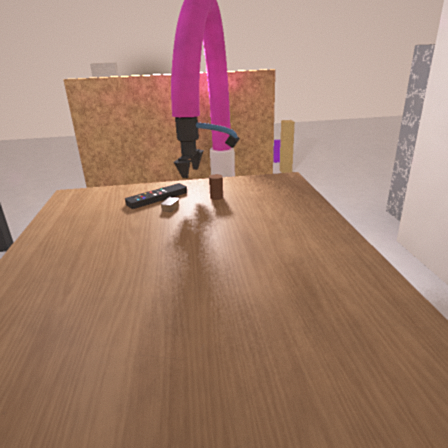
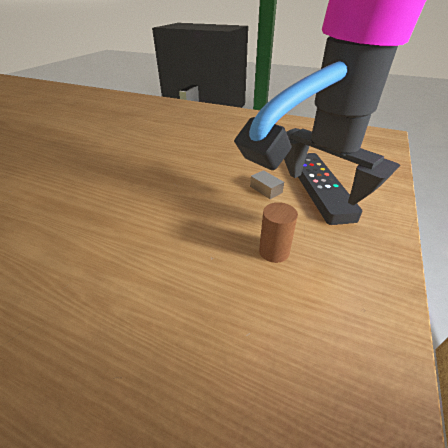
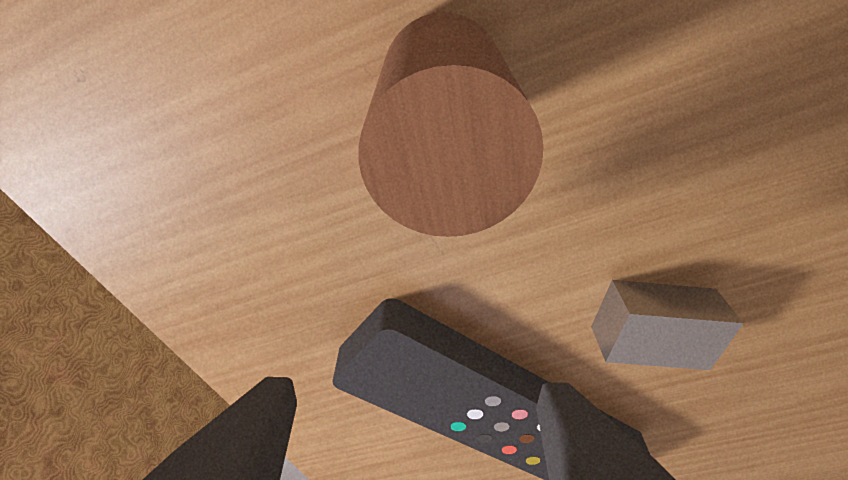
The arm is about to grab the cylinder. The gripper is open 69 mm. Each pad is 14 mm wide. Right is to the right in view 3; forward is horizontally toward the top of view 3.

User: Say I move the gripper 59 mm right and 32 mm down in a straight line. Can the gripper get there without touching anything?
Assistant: Yes.
